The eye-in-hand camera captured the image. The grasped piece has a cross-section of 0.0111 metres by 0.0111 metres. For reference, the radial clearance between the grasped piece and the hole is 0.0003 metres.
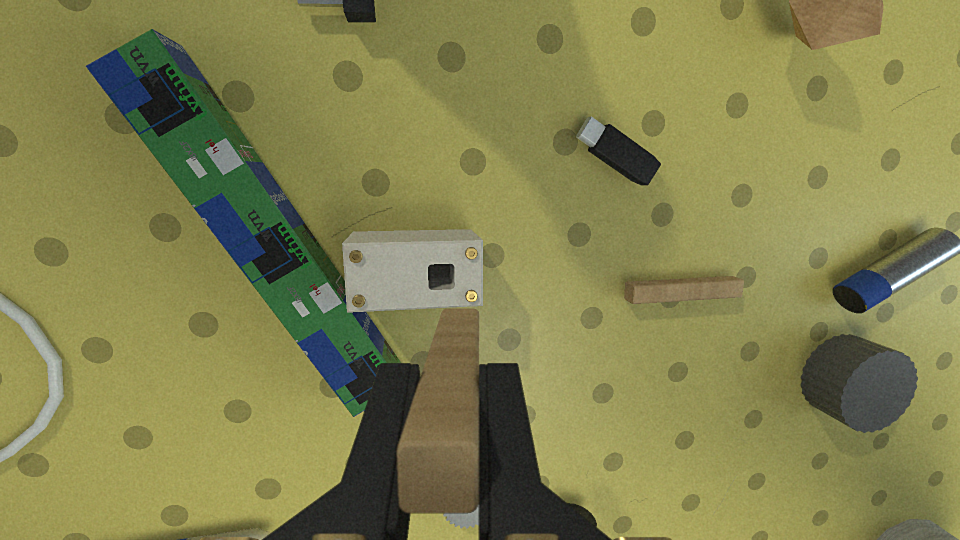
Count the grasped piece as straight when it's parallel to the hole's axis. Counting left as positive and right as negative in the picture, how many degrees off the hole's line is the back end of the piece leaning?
9°
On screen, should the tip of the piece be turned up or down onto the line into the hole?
up
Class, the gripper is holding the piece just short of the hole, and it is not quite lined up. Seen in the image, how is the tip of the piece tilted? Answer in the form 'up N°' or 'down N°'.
down 3°
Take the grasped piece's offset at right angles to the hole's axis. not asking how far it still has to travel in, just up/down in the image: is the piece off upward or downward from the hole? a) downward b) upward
b
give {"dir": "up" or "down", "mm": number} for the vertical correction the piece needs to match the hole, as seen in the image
{"dir": "down", "mm": 0.8}
